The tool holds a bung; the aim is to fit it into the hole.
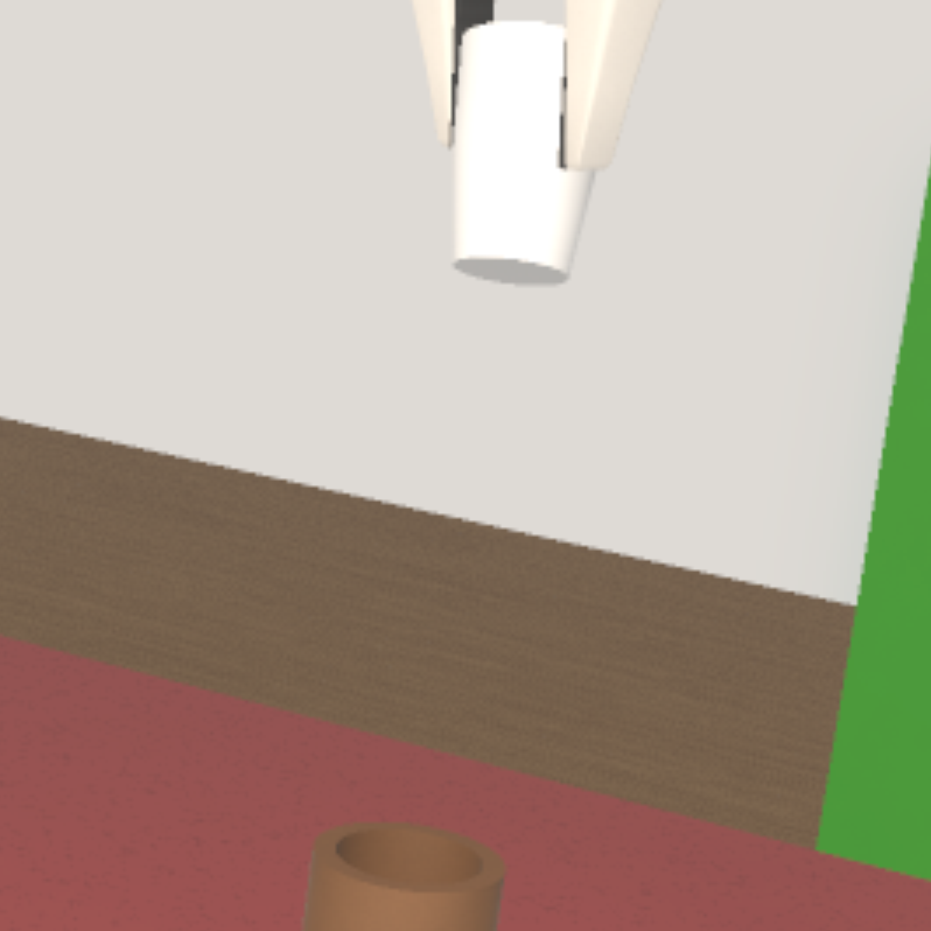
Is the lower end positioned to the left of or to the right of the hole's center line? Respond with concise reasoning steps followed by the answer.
Lower end at x=511, y=271, hole at x=409, y=855
Gap along the axis ≈ 86.3 mm
Pushed straight in, it lands at x=430, y=846
Its miss has a component of 19.5 px to the right
Scale that way ≈ 6.78 px/mm
Offset = 19.5 / 6.78 = 2.9 mm
Final answer: Right
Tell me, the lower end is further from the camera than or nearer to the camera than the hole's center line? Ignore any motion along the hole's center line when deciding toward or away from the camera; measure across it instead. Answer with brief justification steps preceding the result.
Lower end at x=511, y=271, hole at x=409, y=855
Gap along the axis ≈ 86.3 mm
Pushed straight in, it lands at x=430, y=846
Its miss has a component of 12.7 px further from the camera
Scale that way ≈ 2.33 px/mm
Offset = 12.7 / 2.33 = 5.5 mm
Final answer: Further
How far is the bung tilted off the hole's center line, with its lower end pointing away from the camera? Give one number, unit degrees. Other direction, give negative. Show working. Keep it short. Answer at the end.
If it were straight, the bung would be seen about 85° from end-on
It's seen about 102° from end-on
Its top leans 102 - 85 = 17° further from the camera, so its lower end points nearer to the camera
Final answer: -17
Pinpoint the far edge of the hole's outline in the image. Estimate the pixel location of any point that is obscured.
x=413, y=831
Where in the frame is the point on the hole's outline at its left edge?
x=335, y=845
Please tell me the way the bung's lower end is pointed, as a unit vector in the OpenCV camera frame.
[-0.12, 0.98, -0.14]
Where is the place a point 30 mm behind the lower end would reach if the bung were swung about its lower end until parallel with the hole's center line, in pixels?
x=540, y=60
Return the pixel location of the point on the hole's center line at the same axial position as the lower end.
x=490, y=272
